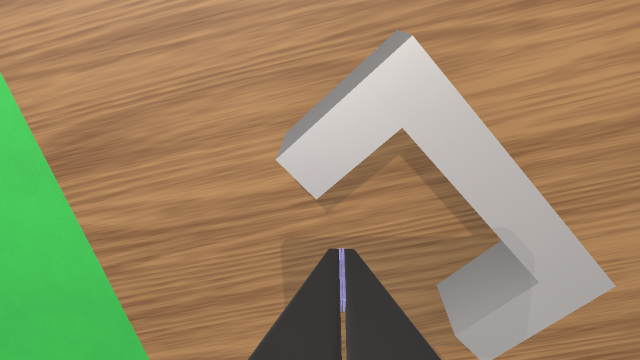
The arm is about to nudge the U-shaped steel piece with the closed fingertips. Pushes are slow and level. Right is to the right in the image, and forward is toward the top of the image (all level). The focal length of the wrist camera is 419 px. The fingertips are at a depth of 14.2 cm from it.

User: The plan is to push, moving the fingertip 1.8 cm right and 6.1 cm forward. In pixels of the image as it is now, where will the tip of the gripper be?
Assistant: (408, 67)

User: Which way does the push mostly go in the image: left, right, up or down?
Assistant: up

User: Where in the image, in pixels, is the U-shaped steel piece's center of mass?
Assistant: (459, 193)

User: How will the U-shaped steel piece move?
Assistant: It slides, and turns clockwise by about 25° (seen from above).
